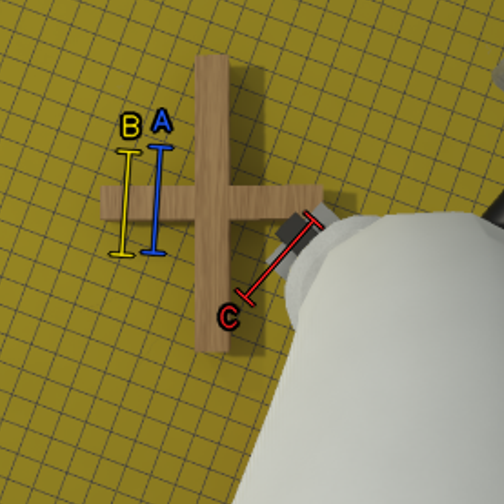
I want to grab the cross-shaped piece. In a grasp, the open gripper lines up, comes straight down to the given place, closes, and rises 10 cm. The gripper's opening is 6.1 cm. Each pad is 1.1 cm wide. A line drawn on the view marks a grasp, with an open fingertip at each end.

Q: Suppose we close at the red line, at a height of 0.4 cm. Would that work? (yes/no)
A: no
